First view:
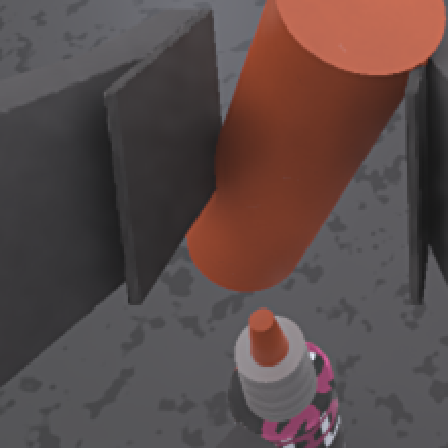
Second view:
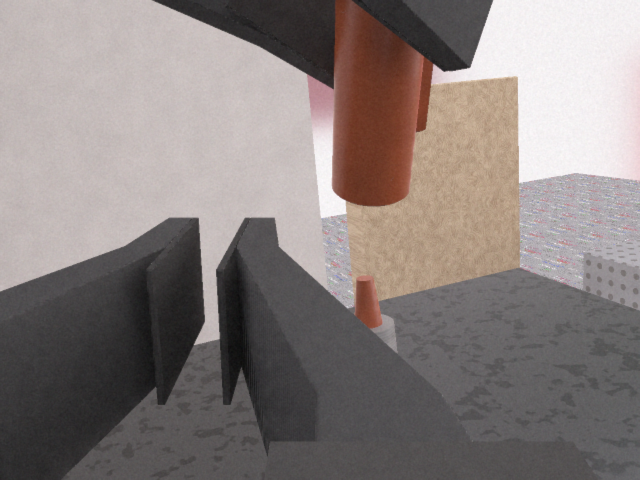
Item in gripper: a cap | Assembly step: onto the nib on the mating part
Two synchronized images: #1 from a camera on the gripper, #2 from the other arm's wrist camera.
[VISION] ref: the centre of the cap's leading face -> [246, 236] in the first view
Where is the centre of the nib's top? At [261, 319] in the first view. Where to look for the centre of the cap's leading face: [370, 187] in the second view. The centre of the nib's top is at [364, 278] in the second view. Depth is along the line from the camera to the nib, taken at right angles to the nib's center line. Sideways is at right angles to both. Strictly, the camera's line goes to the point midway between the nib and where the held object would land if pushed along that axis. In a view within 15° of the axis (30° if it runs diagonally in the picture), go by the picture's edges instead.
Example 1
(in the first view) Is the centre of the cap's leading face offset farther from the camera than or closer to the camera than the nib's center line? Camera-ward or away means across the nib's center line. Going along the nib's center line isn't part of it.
farther
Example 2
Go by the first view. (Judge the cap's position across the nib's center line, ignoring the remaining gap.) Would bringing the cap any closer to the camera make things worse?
No
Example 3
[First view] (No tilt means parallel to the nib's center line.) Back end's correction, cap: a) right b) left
b
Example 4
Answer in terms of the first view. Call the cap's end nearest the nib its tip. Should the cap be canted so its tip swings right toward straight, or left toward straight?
Right
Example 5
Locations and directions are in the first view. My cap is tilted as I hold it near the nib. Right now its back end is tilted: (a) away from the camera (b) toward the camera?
b
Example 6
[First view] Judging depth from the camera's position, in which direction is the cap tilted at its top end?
Toward the camera's position
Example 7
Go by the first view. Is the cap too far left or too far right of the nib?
right
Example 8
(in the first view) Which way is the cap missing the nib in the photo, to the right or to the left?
It's missing it to the right.
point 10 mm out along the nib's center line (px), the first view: [251, 286]
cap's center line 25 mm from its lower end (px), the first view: [289, 149]
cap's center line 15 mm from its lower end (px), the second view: [375, 113]
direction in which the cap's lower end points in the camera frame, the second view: [-0.01, 0.83, 0.56]
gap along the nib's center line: 17.6 mm
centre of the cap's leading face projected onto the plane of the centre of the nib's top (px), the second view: [376, 273]
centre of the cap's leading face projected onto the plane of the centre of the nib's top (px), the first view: [264, 298]
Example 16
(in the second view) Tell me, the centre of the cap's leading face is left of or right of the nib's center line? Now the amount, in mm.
2.5 mm right
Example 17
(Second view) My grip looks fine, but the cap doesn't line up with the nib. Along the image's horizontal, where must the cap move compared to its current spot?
To the left of it.
